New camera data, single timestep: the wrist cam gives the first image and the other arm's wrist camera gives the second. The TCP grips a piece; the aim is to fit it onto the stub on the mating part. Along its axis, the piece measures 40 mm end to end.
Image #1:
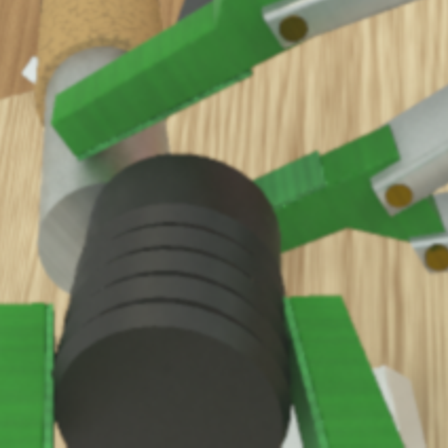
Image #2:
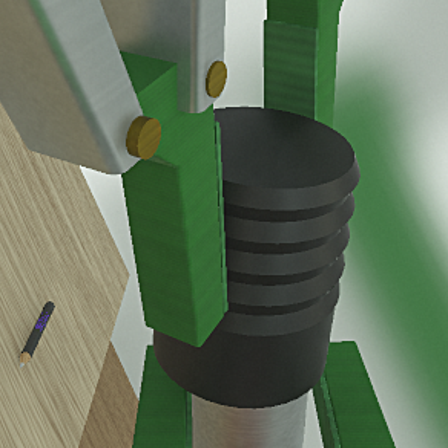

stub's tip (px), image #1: (110, 245)
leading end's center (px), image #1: (183, 235)
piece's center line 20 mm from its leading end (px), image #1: (176, 315)
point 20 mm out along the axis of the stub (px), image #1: (114, 326)
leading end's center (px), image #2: (238, 345)
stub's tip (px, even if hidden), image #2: (252, 306)
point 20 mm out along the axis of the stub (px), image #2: (255, 225)
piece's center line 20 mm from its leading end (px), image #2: (249, 251)
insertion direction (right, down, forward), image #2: [0.01, 0.87, 0.49]
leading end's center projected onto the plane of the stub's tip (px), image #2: (238, 354)
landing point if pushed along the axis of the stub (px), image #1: (182, 226)
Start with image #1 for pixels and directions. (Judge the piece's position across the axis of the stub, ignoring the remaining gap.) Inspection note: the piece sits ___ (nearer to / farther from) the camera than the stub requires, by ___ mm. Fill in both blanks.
Nearer to, 2.3 mm
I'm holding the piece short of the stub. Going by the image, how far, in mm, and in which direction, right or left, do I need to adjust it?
12.1 mm, left
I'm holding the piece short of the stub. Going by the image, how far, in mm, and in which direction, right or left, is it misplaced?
12.1 mm, right
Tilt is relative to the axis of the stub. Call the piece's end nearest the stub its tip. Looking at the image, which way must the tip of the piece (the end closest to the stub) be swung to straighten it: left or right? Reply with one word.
left
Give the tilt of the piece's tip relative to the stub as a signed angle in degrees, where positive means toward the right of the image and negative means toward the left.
+8°
